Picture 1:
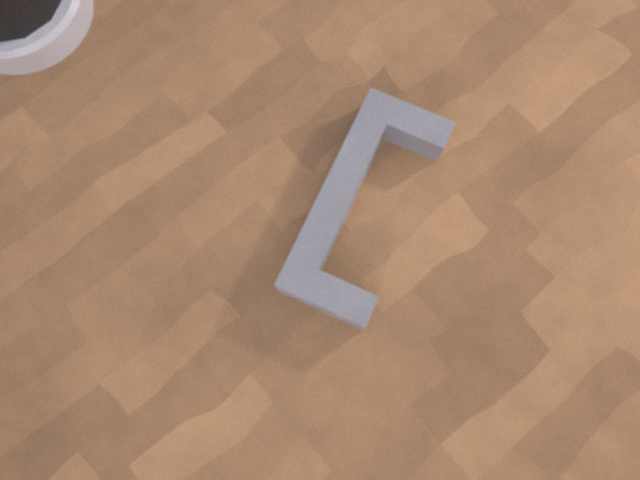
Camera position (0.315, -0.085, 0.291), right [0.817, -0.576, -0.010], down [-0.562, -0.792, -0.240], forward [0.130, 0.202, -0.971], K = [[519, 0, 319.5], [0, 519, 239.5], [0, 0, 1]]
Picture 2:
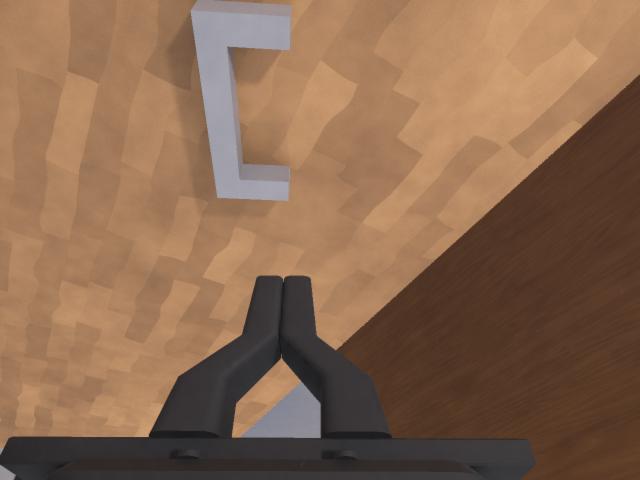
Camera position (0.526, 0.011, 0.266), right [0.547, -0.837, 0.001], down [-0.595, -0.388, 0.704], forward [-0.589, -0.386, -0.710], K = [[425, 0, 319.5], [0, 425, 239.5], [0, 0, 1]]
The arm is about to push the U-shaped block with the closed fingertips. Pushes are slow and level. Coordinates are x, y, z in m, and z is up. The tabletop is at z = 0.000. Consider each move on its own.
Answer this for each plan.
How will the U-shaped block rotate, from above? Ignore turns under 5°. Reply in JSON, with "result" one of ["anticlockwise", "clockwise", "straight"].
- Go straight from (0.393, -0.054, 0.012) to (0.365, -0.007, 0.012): {"result": "clockwise"}
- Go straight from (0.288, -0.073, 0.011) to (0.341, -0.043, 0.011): {"result": "straight"}
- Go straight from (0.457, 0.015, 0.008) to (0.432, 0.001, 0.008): {"result": "straight"}
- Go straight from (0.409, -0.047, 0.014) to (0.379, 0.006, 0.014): {"result": "anticlockwise"}
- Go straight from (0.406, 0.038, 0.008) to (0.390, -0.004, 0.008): {"result": "clockwise"}
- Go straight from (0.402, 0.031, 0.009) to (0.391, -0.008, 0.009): {"result": "clockwise"}
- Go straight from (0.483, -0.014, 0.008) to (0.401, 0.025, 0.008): {"result": "anticlockwise"}
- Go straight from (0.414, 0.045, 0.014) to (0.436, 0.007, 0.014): {"result": "clockwise"}
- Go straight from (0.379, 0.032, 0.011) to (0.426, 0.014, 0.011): {"result": "clockwise"}
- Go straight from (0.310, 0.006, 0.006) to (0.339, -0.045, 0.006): {"result": "anticlockwise"}
